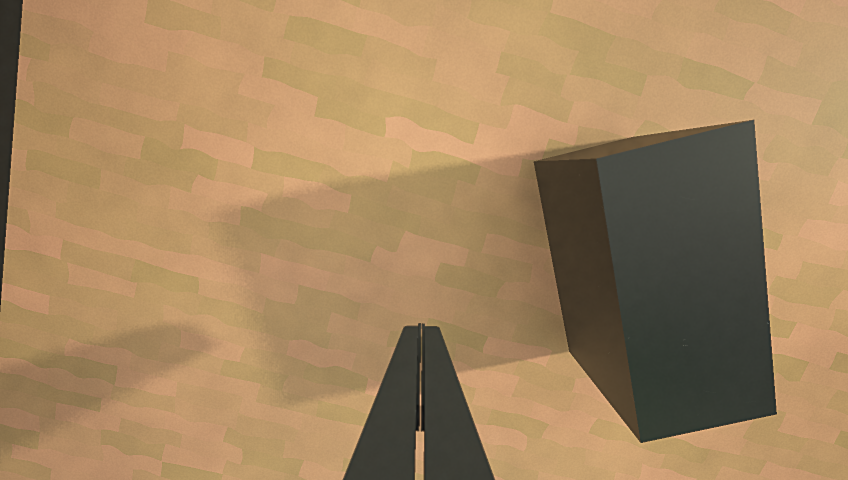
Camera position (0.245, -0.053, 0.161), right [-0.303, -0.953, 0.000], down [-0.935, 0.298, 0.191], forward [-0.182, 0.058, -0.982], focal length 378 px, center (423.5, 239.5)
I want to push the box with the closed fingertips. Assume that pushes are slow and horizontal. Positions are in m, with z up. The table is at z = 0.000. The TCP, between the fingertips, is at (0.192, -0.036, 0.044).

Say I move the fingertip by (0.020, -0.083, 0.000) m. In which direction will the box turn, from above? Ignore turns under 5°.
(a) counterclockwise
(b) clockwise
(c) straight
b

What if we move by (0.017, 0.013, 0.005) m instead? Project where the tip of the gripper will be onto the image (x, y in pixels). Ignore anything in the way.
(363, 309)

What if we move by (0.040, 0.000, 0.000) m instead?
(382, 222)

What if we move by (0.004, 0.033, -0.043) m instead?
(348, 307)

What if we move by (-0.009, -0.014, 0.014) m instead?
(475, 371)

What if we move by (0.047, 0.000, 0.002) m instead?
(373, 203)

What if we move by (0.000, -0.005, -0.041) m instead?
(433, 292)

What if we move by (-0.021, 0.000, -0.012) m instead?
(438, 372)
